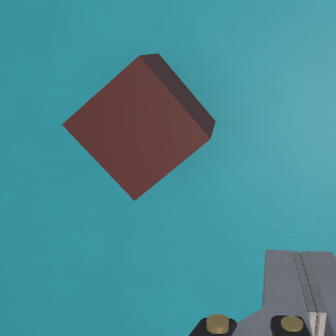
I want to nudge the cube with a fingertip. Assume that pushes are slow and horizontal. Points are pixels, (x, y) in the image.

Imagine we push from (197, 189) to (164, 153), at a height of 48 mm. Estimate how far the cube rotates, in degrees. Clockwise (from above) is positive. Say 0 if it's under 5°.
0
